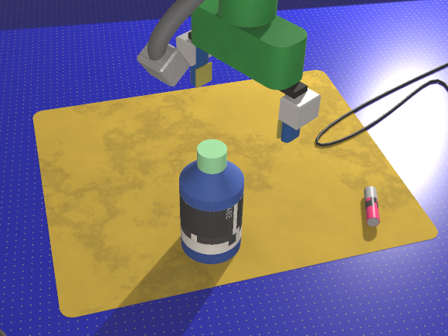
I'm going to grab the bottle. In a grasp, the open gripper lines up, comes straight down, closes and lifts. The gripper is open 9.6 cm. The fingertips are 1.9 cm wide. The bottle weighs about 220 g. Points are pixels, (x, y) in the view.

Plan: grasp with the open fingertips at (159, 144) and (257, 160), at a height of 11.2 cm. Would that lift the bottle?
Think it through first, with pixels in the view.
Way in: clear.
The fingers overlap it by 1.5 cm from their tips.
Width at the pads: 2.7 cm
Once gripped, the pads press on it about 10° from head-on.
Weight: about 220 g
Center of mass: (211, 206), 0.8 cm horizontally from the middle of where it's gripped
The pads can hold that.
Answer: Yes
